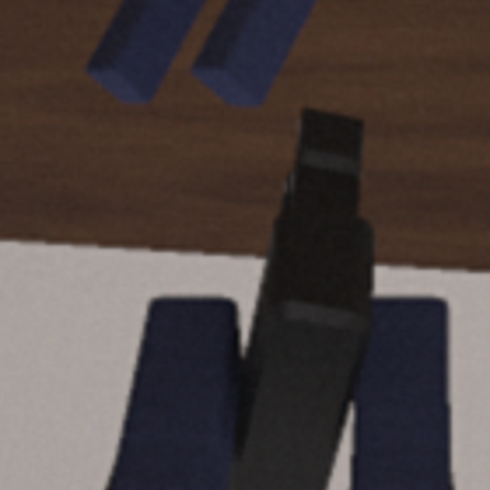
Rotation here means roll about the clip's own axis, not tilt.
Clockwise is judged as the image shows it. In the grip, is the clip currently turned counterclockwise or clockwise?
clockwise
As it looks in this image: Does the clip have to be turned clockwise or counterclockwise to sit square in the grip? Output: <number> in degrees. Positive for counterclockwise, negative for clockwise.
13.6
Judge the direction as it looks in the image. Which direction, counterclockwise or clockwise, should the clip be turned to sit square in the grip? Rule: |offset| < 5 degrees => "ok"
counterclockwise
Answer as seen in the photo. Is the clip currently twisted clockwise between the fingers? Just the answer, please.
yes
